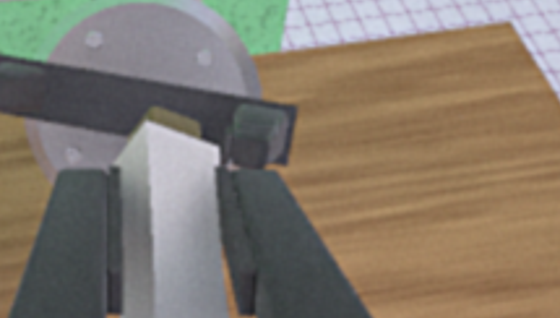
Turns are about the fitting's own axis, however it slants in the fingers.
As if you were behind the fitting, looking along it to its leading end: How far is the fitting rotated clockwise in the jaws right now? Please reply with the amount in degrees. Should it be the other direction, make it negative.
27
